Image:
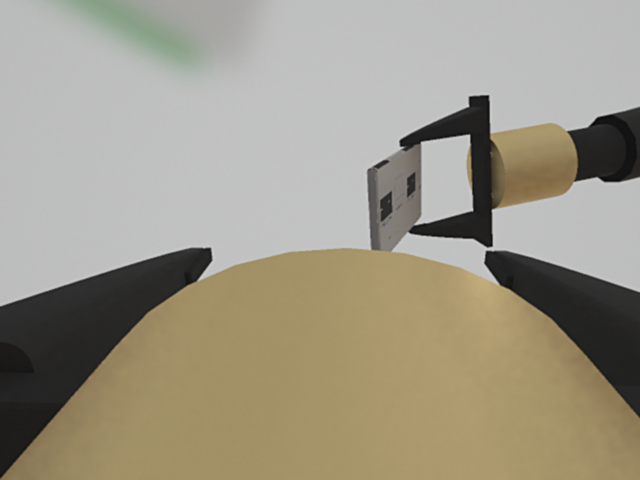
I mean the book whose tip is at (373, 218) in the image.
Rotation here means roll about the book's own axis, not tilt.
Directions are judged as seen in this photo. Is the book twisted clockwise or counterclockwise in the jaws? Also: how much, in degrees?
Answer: Clockwise, 4.2°

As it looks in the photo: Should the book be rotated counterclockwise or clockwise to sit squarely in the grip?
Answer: Counterclockwise

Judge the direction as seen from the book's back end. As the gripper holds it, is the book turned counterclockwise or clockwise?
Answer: Counterclockwise
